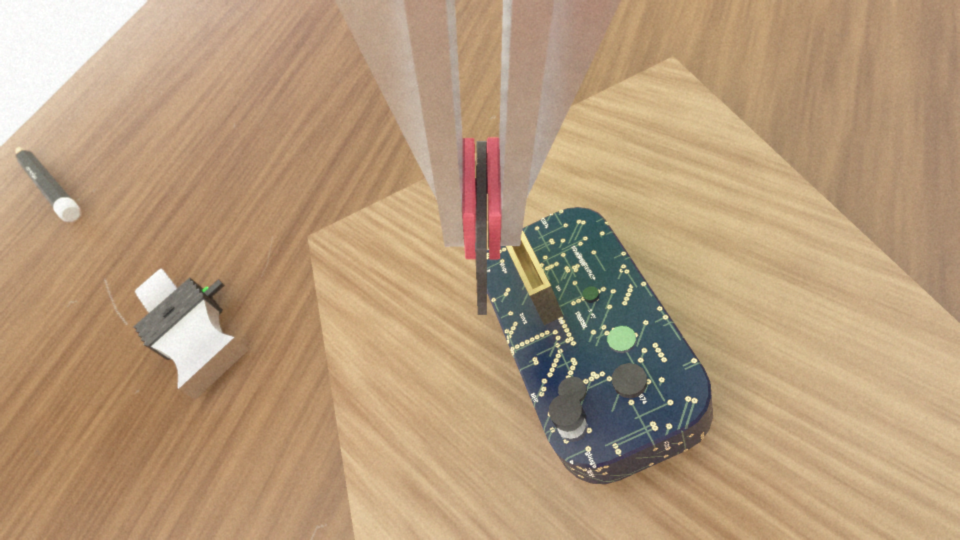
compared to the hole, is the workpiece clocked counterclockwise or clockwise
clockwise
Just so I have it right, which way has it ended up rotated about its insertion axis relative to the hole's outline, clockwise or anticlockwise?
Clockwise
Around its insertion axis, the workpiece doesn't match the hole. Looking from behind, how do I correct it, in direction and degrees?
Counter-clockwise by 20°
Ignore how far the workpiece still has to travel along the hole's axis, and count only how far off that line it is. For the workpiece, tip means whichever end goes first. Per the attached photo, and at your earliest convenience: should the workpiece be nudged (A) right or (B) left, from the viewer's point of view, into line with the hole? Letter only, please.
A
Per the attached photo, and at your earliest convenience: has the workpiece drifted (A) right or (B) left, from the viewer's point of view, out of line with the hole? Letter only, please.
B
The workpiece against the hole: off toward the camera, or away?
toward the camera
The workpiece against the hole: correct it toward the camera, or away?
away
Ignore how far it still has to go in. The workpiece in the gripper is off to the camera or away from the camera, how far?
To the camera, 5 mm.
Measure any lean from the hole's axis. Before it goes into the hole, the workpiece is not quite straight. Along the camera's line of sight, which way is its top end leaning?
Toward the camera
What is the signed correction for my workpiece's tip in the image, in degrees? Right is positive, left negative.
13°
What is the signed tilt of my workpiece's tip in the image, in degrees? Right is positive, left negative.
-13°
